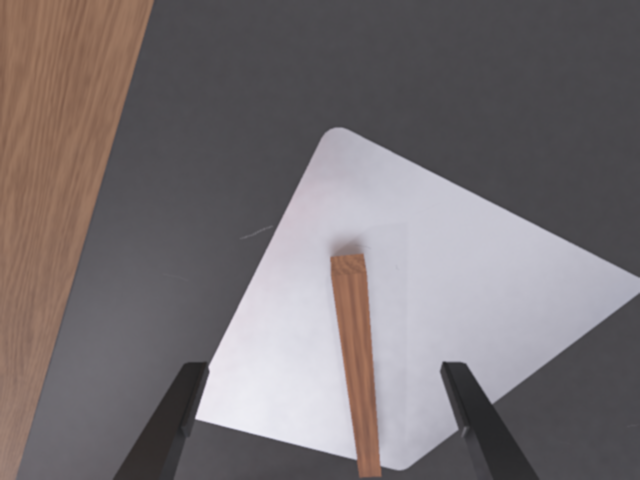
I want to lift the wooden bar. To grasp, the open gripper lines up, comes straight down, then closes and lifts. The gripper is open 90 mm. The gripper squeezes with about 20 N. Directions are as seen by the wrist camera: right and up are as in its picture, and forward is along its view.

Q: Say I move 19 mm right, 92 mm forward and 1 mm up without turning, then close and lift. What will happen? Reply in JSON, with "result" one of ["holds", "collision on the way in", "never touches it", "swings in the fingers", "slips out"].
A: {"result": "holds"}
